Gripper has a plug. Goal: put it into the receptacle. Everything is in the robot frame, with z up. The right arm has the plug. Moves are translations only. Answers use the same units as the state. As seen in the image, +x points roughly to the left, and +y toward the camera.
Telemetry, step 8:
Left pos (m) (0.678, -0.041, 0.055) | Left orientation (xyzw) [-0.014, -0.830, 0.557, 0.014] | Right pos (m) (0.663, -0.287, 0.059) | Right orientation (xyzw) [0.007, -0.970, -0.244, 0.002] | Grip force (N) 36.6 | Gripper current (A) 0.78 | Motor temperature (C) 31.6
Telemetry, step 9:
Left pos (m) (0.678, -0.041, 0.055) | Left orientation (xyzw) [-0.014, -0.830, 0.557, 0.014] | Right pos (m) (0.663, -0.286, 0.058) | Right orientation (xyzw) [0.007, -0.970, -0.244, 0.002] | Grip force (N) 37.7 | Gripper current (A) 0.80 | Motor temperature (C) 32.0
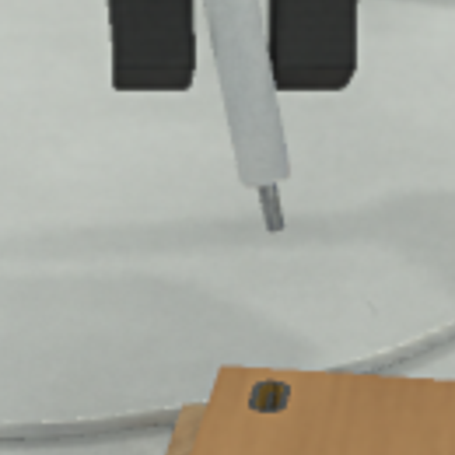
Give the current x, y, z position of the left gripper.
(0.678, -0.041, 0.055)
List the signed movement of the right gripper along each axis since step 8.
(0.000, 0.001, -0.001)
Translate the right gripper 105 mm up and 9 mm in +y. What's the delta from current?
(0.000, 0.009, 0.105)
